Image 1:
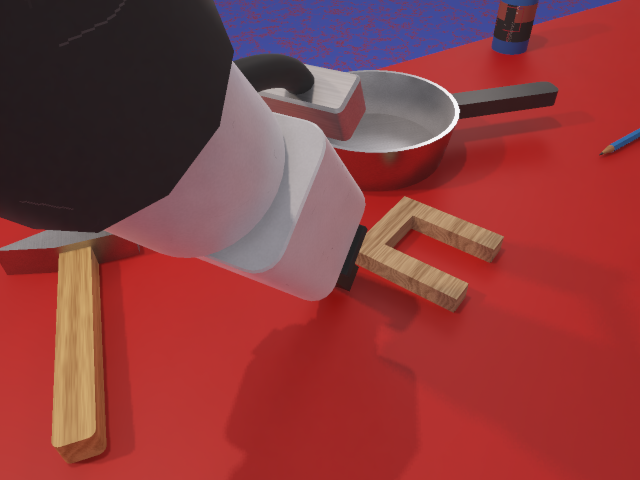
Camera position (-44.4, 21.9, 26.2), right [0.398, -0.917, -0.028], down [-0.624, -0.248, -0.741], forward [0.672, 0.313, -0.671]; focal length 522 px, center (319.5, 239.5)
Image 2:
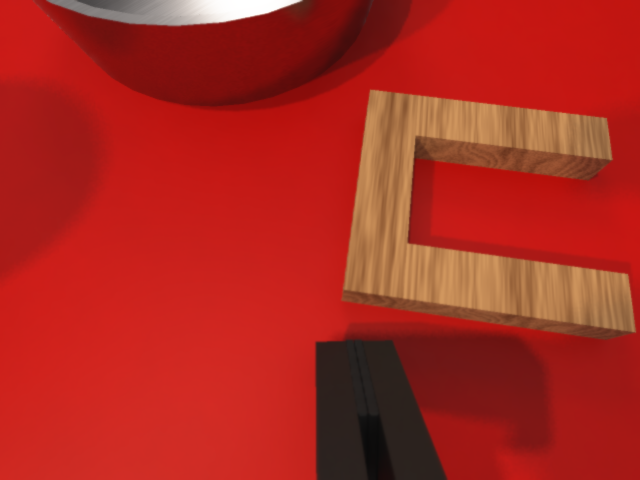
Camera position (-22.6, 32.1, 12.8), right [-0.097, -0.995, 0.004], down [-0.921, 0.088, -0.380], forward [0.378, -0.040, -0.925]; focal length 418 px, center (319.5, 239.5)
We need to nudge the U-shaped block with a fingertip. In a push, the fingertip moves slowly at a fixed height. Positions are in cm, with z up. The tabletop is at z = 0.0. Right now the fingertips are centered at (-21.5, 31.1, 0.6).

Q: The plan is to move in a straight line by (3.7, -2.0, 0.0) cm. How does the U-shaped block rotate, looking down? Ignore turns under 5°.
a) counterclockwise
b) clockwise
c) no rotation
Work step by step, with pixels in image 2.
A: The push goes from (353, 367) to (402, 239).
In image 2, it goes mostly up.
The center of mass is at (460, 203).
The push's line passes left of the center of mass.
Pushing up, left of the center of mass, turns it clockwise.
Answer: b

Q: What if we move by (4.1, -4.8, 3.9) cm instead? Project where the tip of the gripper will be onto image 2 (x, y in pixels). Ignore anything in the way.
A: (547, 149)

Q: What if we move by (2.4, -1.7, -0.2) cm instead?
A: (398, 281)

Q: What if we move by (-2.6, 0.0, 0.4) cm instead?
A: (368, 475)
